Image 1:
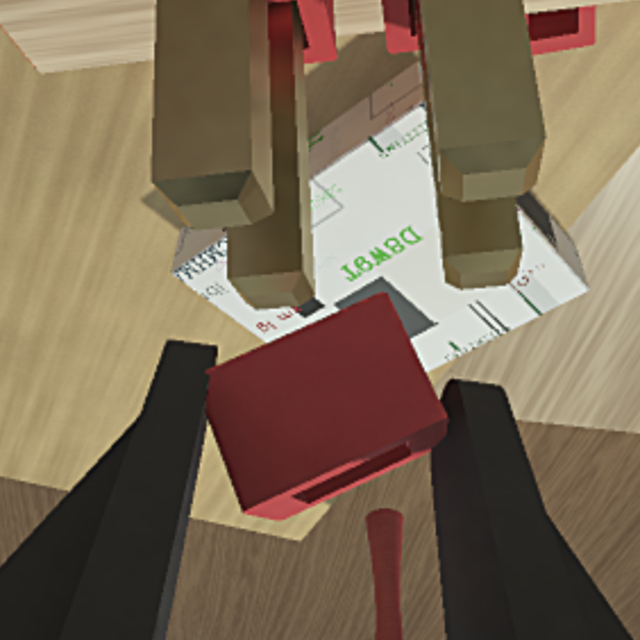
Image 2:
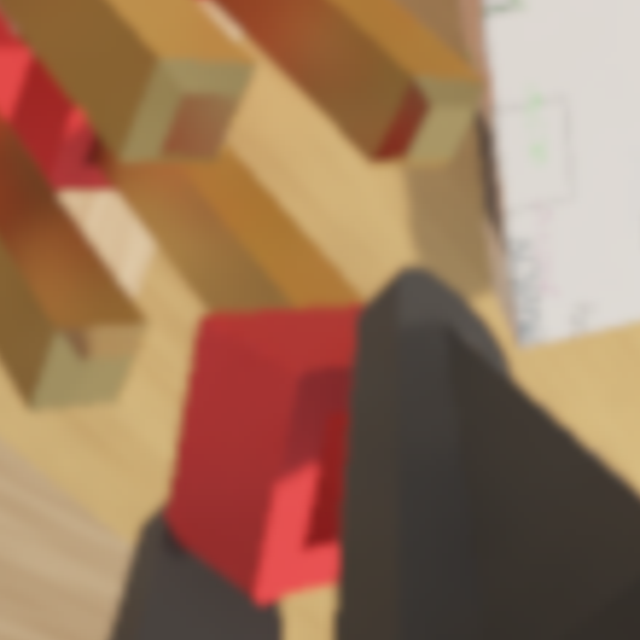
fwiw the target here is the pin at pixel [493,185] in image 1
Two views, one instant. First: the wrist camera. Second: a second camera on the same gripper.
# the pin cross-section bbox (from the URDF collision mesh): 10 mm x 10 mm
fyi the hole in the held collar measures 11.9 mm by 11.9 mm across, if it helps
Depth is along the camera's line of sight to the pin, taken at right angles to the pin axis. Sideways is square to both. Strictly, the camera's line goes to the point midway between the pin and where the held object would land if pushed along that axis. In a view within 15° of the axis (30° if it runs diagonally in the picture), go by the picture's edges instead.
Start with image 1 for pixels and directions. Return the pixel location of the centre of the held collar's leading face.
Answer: (304, 356)
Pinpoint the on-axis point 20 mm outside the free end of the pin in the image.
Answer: (521, 384)
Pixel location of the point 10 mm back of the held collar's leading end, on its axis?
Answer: (342, 445)
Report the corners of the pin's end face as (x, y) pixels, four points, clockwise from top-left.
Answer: (462, 174), (526, 168), (521, 195), (462, 201)
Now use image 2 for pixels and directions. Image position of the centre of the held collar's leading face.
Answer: (267, 414)
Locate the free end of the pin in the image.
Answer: (201, 125)
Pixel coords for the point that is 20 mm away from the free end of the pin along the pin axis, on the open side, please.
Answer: (332, 275)
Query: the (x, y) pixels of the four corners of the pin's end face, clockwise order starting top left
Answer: (183, 92), (243, 95), (217, 156), (158, 155)
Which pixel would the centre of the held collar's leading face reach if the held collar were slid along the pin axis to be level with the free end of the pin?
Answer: (192, 316)
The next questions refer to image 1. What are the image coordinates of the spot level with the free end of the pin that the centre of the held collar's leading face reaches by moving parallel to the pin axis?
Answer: (299, 237)
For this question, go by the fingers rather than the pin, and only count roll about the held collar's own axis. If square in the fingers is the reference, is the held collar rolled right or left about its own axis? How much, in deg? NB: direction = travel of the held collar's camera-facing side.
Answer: 16° left
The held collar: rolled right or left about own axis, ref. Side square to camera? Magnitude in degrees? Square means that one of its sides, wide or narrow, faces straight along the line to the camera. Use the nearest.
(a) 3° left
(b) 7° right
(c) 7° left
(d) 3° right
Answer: a
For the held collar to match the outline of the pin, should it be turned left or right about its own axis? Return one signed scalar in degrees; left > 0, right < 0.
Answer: +1
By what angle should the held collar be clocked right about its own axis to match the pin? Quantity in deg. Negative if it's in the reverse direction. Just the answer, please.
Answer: -1
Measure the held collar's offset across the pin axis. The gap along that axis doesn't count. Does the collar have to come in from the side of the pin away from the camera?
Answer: Yes
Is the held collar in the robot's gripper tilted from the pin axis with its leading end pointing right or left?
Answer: left
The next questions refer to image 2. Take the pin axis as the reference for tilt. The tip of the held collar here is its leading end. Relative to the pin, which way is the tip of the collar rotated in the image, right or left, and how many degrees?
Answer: Left, 16 degrees
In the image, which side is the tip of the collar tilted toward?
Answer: Left
